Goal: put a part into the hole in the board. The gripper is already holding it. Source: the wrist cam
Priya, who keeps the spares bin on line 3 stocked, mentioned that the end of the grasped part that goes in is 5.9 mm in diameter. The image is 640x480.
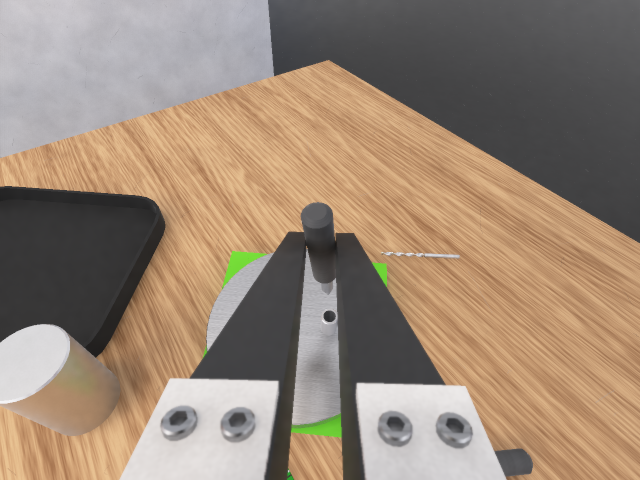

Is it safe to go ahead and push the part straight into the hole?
No. Swing the part's back end 4.6 degrees right and 3.4 degrees farther from the camera, pivoting on its tip. Shift the part 1 mm right and 3 mm closer to the camera. Then push it straight in.
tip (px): x=328, y=294
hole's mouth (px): x=329, y=316
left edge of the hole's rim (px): x=323, y=315
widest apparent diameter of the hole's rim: 12 px
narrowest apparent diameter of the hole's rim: 12 px
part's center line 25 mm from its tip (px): x=325, y=271
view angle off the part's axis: 23.2 degrees
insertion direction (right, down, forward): [-0.01, 0.57, 0.82]
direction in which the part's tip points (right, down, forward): [0.08, 0.52, 0.85]
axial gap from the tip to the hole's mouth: 20 mm
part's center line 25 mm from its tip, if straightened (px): x=329, y=269
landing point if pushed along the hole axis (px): x=327, y=310
